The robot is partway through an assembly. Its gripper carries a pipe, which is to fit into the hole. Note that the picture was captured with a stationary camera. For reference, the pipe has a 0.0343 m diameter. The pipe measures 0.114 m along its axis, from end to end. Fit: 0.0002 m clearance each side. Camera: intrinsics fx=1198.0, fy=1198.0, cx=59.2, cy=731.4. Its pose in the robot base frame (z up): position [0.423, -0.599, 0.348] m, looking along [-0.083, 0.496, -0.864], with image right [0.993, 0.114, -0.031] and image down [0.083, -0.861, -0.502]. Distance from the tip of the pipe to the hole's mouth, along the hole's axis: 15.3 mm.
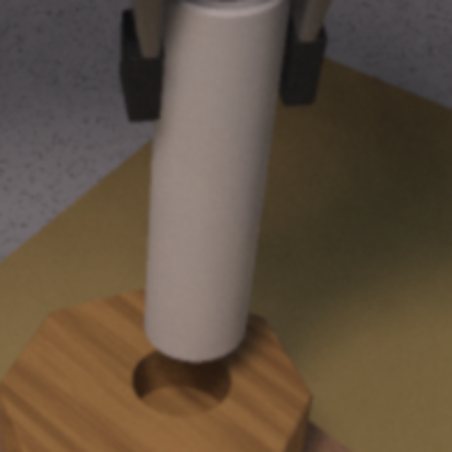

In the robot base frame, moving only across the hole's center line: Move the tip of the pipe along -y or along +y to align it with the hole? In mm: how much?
10.2 mm -y
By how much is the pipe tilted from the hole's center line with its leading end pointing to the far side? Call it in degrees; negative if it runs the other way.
0
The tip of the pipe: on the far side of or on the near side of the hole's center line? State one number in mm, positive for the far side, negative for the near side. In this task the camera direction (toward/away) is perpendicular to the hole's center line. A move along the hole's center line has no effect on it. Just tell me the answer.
10.2
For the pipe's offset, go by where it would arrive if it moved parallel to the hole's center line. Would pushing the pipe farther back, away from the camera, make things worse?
Yes
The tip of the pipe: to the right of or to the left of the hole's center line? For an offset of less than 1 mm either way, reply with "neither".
right
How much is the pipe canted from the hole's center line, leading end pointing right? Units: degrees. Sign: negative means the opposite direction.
0
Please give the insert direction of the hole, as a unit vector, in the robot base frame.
[0.00, 0.00, -1.00]
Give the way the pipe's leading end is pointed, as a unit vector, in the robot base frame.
[-0.01, 0.00, -1.00]
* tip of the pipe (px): (194, 325)
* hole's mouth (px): (181, 380)
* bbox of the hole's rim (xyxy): [131, 345, 231, 416]
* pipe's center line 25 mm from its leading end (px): (200, 263)
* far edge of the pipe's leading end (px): (197, 291)
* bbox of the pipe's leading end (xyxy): [144, 291, 244, 360]
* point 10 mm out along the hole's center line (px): (183, 358)
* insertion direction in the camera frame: [0.03, 0.50, 0.86]
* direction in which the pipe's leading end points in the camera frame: [0.03, 0.50, 0.86]
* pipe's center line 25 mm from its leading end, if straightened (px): (199, 263)
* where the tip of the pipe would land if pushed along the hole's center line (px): (191, 360)
